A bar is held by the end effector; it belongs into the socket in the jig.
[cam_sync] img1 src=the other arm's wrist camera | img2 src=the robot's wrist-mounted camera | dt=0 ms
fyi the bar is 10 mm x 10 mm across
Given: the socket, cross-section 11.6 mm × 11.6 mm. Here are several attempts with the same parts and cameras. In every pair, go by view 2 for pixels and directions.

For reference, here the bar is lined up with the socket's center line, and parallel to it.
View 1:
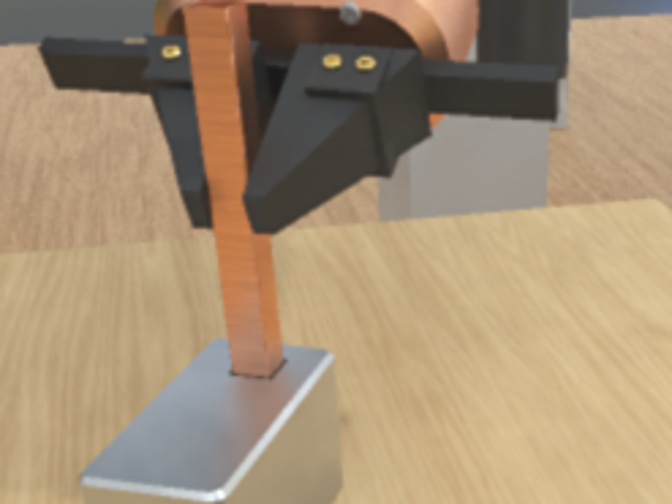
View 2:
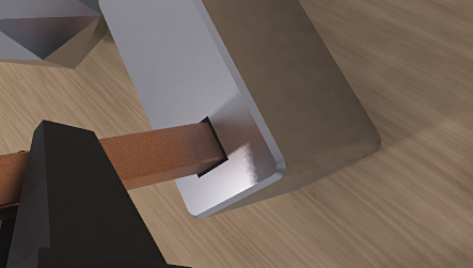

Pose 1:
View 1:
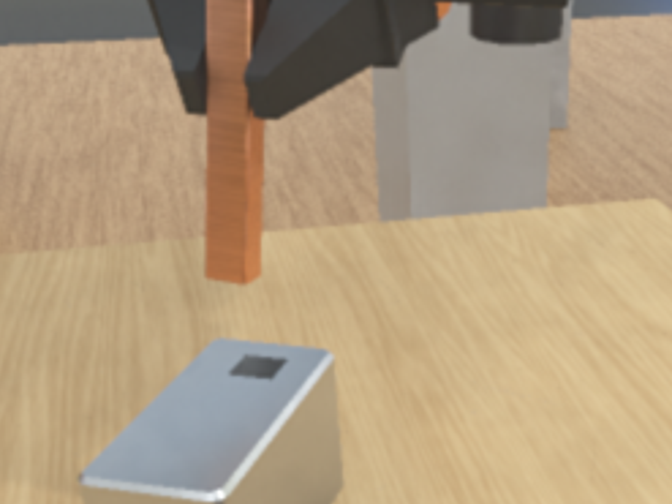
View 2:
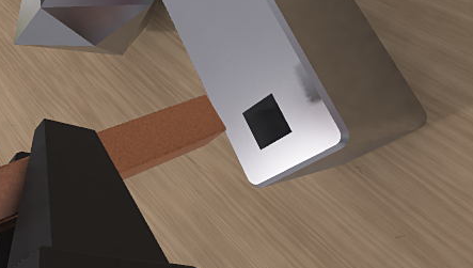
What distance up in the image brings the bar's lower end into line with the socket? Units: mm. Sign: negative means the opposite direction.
-3
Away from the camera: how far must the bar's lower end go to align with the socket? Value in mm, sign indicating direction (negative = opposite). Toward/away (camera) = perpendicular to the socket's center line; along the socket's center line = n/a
1
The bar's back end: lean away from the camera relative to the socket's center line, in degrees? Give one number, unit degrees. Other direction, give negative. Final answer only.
2
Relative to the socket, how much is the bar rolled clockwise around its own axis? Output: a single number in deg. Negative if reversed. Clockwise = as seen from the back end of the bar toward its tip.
-1

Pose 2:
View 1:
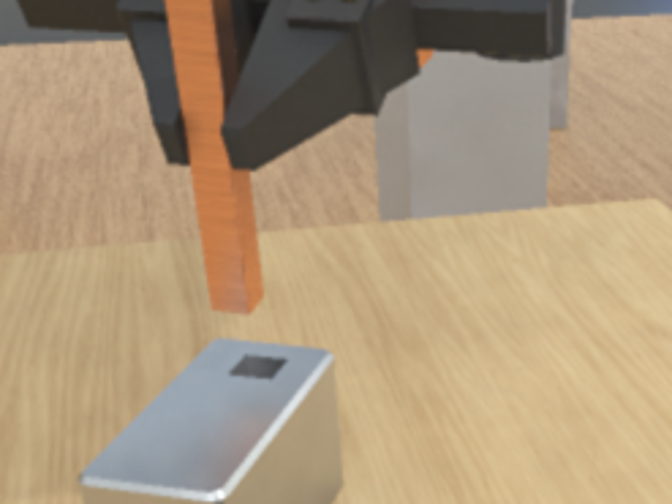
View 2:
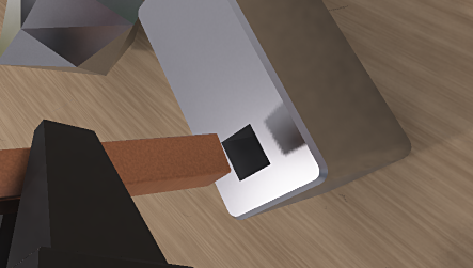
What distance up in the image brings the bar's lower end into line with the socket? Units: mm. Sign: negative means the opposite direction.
0
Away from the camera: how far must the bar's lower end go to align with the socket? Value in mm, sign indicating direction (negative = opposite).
4
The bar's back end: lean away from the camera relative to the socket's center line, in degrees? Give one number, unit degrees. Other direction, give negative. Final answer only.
4
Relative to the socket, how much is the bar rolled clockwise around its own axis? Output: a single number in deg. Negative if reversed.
0

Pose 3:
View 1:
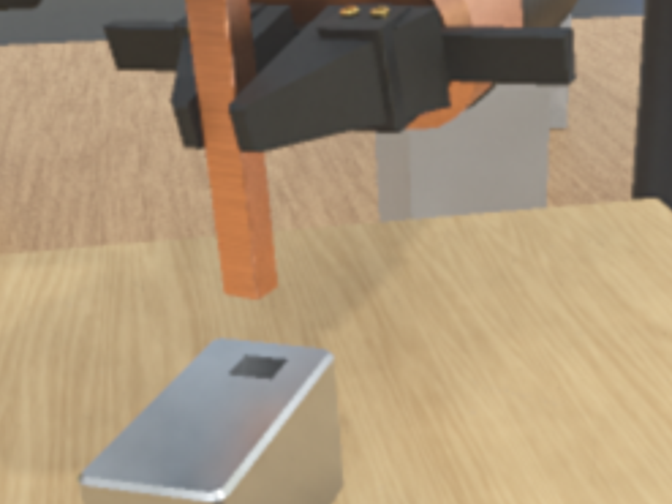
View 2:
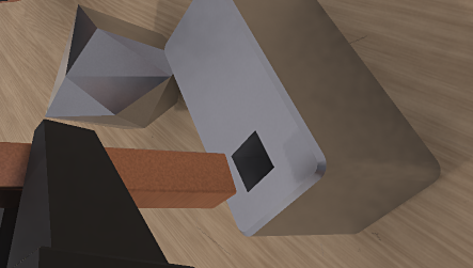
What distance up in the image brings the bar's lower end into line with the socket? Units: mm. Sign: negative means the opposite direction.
5
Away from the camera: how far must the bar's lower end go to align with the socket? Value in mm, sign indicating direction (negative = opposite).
8
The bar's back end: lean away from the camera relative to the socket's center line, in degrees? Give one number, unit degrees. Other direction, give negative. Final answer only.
0
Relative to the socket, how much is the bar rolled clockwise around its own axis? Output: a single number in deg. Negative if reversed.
9
